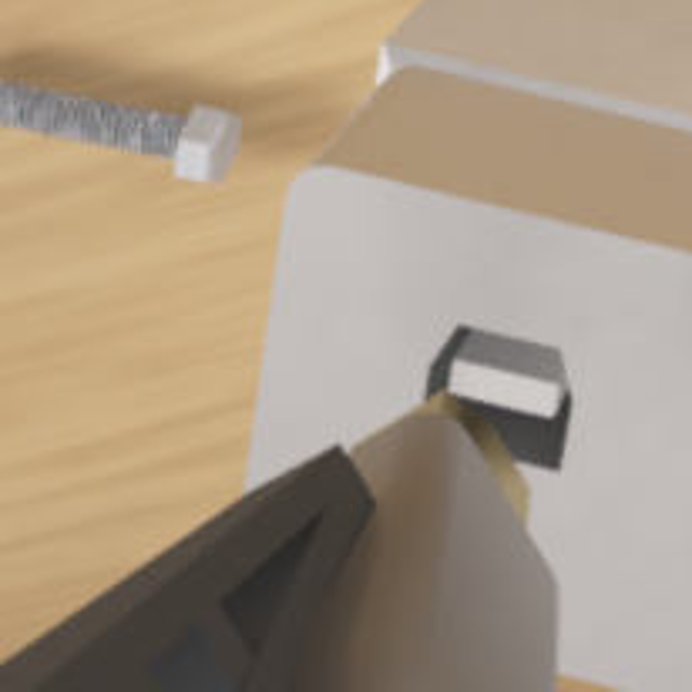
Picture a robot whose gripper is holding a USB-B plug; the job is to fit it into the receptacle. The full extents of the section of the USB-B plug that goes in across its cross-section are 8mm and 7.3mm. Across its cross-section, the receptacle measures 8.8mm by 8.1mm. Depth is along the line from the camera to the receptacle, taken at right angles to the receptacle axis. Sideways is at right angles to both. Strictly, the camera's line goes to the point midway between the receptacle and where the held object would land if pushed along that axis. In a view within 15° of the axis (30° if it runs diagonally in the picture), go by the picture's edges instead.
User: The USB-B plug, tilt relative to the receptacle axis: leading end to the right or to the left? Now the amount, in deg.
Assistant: 7 degrees left

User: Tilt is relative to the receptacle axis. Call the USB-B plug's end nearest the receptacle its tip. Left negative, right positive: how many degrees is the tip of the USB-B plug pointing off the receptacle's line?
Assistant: -7°

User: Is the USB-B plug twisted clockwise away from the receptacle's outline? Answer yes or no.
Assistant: No

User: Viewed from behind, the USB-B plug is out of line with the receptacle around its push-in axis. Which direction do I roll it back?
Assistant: Clockwise

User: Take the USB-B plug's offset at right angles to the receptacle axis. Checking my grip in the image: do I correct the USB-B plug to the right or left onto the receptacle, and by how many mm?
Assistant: Right, 1.1 mm

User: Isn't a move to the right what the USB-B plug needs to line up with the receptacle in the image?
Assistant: Yes

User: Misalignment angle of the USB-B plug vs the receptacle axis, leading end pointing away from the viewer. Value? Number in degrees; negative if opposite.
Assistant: 19

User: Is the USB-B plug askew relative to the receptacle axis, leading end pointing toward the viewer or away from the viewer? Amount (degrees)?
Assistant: 19 degrees away
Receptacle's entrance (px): (498, 396)
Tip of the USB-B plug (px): (432, 471)
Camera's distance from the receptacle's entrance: 13.9 cm
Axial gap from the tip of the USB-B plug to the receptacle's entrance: 8.2 mm
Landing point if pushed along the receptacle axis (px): (480, 390)
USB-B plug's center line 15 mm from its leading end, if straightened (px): (325, 651)
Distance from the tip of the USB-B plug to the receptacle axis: 1.1 mm
